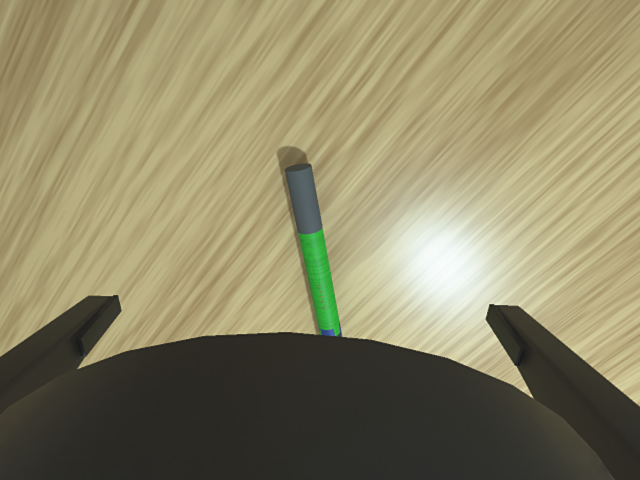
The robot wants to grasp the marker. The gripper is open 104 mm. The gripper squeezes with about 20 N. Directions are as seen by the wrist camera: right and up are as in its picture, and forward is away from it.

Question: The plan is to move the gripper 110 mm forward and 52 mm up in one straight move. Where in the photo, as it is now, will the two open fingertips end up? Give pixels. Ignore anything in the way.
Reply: [220, 179] and [402, 184]

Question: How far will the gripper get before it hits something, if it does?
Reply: All the way

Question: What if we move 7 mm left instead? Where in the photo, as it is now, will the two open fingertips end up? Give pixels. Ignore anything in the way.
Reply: [94, 302] and [461, 311]

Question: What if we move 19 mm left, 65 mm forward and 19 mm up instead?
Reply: [153, 236] and [383, 241]

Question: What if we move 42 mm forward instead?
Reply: [176, 285] and [440, 291]

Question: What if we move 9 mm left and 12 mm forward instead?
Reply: [113, 296] and [442, 304]
